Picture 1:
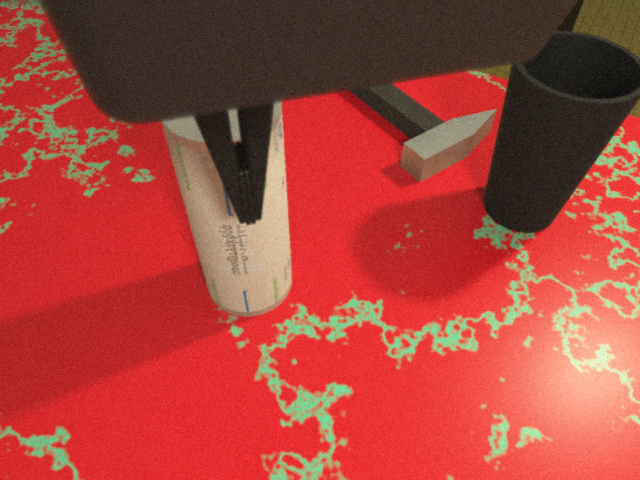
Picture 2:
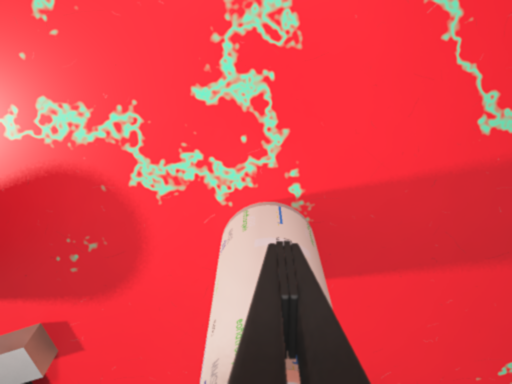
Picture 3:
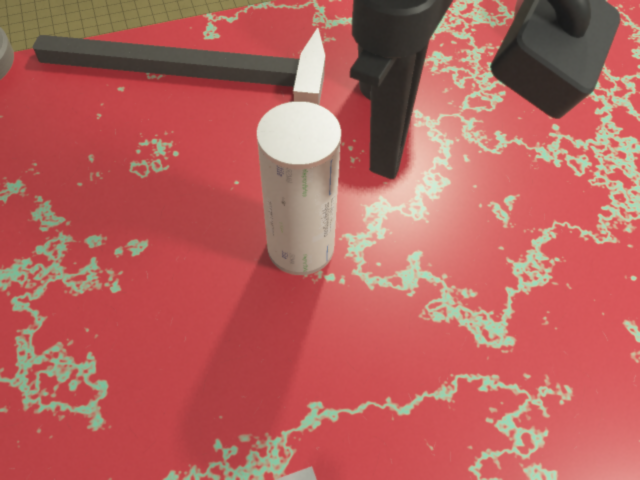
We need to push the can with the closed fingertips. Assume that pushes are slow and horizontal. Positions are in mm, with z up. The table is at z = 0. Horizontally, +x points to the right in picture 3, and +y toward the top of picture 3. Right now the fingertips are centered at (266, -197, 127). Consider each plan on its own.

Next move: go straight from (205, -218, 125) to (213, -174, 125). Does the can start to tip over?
Yes

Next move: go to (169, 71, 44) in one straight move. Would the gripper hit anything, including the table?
No.

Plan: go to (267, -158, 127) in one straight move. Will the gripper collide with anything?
No

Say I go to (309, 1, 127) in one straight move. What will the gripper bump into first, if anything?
Nothing
